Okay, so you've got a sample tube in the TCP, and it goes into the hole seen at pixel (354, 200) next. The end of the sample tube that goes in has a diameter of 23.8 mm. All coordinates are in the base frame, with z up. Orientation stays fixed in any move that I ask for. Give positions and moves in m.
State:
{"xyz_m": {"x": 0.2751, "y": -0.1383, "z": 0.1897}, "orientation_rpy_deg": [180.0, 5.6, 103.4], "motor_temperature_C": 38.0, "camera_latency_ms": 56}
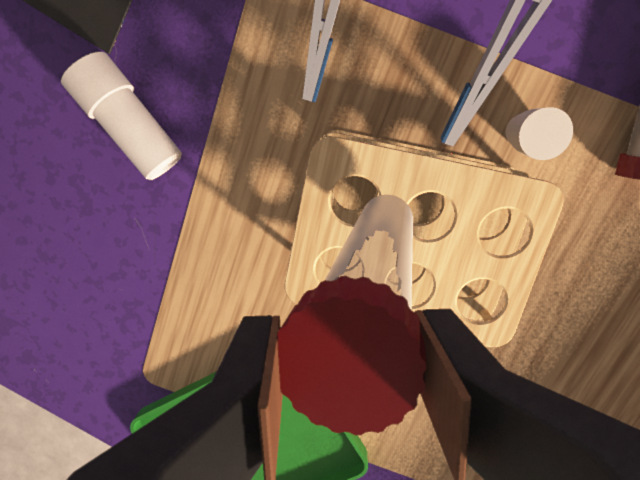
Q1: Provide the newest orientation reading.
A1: [180.0, 5.6, 103.4]

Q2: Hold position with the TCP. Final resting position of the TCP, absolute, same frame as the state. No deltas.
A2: {"x": 0.2751, "y": -0.1383, "z": 0.1897}
